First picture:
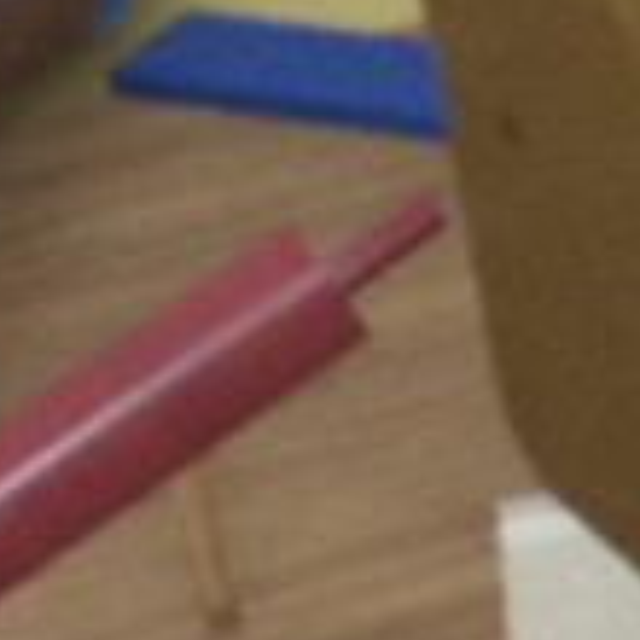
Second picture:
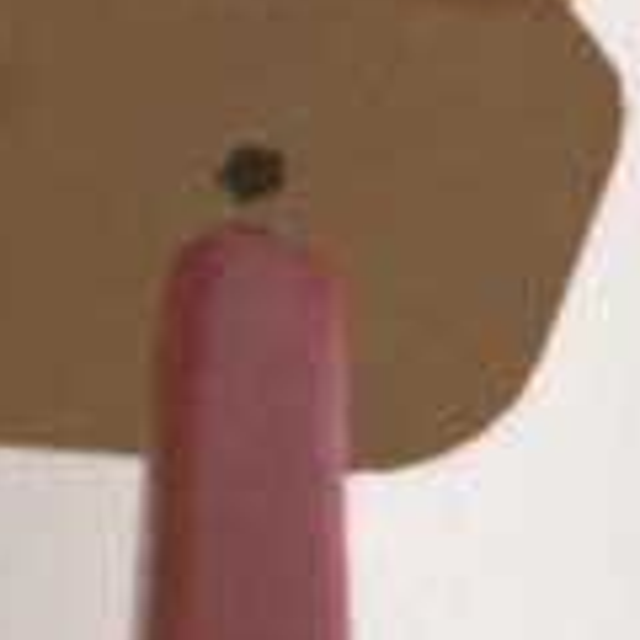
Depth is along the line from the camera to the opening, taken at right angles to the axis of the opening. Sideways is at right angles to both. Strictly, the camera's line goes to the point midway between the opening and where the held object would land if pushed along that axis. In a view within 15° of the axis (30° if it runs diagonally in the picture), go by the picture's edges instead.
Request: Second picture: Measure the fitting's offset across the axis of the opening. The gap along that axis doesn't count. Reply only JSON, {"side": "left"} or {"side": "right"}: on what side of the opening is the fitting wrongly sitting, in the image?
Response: {"side": "left"}

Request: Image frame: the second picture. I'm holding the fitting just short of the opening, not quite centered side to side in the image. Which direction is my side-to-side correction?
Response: Rightward.

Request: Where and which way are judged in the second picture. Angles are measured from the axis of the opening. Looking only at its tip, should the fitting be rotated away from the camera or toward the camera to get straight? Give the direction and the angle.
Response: Toward the camera, 15°

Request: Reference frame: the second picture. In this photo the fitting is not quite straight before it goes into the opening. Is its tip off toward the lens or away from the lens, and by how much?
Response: Away from the lens, 15°

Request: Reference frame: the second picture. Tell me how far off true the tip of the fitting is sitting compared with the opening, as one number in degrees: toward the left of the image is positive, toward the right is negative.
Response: -11°
